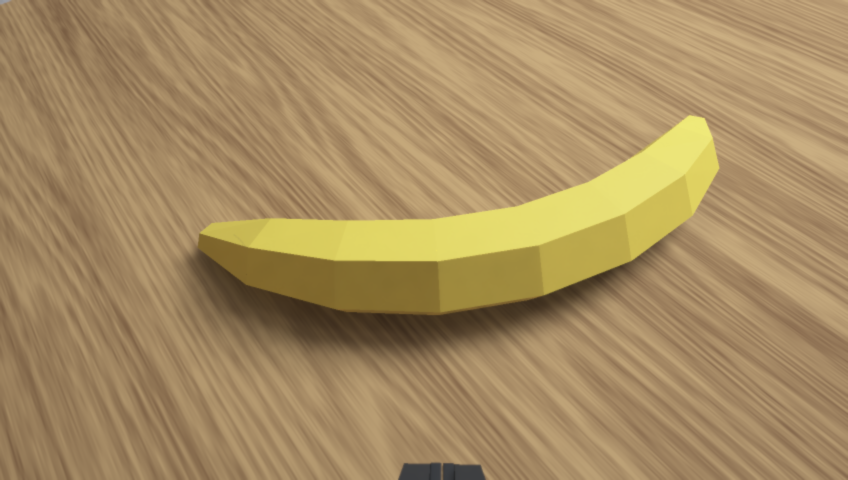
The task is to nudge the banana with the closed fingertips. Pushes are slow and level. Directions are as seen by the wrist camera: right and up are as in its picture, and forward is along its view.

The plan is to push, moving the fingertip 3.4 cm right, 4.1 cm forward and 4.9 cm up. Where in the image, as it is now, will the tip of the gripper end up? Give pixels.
(565, 226)

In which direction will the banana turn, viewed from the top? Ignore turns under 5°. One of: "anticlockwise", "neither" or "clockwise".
anticlockwise
